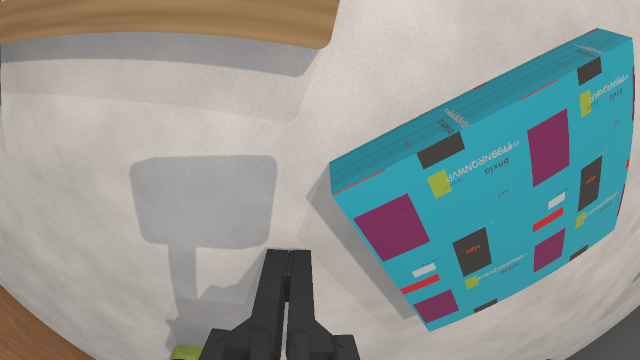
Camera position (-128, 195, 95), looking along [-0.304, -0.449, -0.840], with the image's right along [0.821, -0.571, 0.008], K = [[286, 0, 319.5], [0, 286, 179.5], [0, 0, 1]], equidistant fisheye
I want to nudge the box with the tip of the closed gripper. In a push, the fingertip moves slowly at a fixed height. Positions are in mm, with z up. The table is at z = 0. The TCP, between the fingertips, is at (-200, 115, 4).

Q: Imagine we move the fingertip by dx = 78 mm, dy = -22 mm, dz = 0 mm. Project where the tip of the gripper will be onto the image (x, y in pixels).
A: (456, 220)

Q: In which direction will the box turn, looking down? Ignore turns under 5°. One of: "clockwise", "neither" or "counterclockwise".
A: neither

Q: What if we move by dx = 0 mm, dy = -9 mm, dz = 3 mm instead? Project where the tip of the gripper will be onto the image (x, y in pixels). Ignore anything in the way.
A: (300, 278)

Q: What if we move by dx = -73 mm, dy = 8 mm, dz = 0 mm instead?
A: (190, 295)
